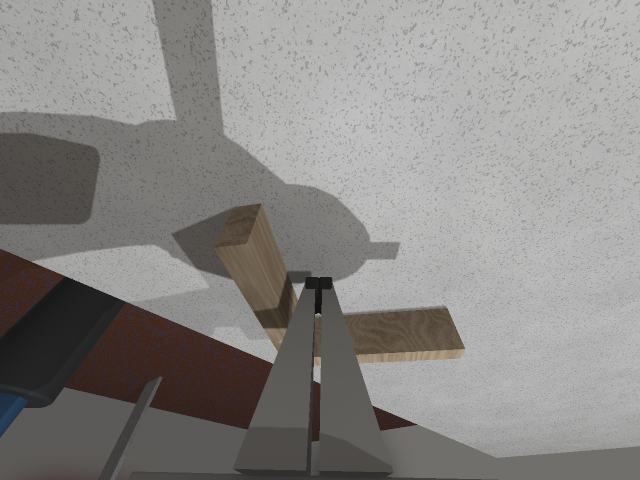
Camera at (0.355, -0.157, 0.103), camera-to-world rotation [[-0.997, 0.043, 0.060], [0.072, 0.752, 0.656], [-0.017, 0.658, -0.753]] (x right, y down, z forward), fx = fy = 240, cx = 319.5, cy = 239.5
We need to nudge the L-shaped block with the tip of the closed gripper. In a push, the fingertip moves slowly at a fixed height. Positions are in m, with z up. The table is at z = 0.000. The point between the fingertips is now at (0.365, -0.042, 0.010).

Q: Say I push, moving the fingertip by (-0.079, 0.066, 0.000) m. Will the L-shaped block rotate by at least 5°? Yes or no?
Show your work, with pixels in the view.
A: The push goes from (319, 281) to (427, 333).
In the view, it goes mostly right.
The center of mass is at (327, 319). Projected to the push's height, it's at (327, 312).
The push's line passes above the center of mass.
Pushing right, above the center of mass, turns it clockwise.
Answer: Yes
